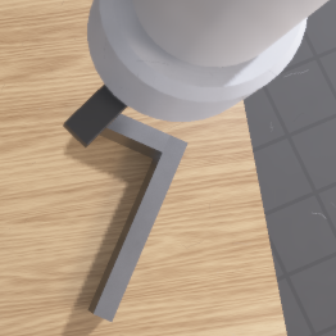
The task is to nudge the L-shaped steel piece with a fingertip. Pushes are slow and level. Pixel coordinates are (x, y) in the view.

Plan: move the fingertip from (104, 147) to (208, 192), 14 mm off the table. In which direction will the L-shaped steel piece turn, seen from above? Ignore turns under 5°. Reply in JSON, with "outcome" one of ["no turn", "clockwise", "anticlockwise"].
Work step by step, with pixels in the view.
In the view, it goes mostly right.
The center of mass is at (134, 201).
The push's line passes above the center of mass.
Pushing right, above the center of mass, turns it clockwise.
Answer: {"outcome": "clockwise"}
